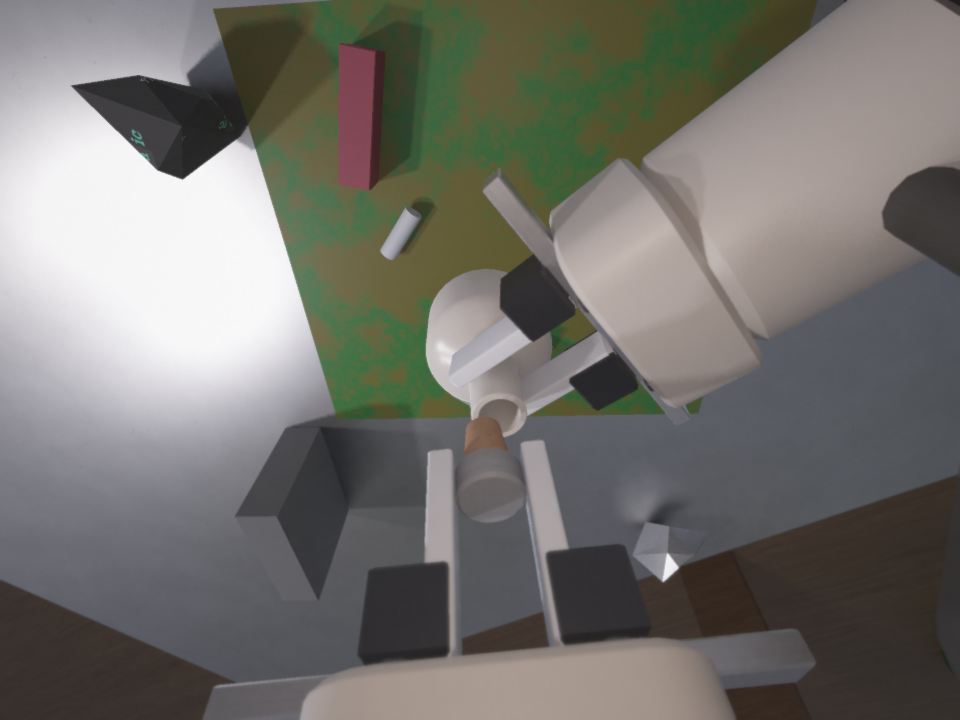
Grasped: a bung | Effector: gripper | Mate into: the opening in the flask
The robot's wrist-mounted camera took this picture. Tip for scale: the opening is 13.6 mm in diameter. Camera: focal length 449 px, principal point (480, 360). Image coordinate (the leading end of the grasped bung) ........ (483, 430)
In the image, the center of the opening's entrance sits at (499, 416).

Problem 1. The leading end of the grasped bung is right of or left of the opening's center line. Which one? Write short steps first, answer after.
Leading end at (483, 430), opening at (499, 416)
Gap along the axis ≈ 6.1 mm
Pushed straight in, it lands at (482, 418)
Its miss has a component of 17.5 px left
Scale that way ≈ 3.15 px/mm
Offset = 17.5 / 3.15 = 5.6 mm
Answer: left

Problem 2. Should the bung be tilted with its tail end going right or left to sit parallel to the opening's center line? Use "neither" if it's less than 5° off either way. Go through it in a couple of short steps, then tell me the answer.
Leading end at (483, 430)
20 mm back along its center line: (489, 478)
If it were straight, that would be at (488, 478)
The difference has a component of 1.0 px right
At about 3.75 px/mm, that's 1.0 / 3.75 = 0.3 mm
Its tail end leans asin(0.3 / 20) = 1° that way, so its leading end points left
Answer: neither
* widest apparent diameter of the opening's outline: 43 px
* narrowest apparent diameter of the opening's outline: 34 px
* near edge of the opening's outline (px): (497, 399)
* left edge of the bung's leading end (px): (466, 432)
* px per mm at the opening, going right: 3.2
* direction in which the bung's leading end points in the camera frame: [-0.07, -0.50, 0.86]
